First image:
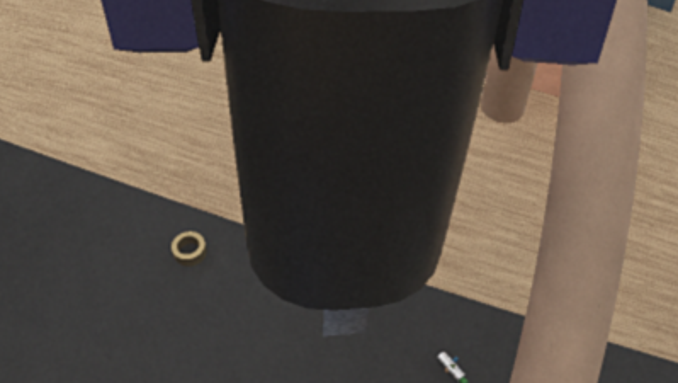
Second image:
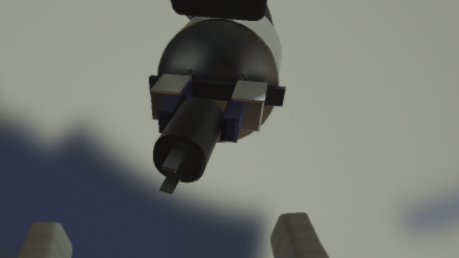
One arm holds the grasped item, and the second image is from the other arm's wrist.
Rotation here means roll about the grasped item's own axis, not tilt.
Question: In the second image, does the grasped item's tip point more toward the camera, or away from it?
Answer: toward
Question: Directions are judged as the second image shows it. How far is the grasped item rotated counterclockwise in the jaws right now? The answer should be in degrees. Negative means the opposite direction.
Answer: -8.3
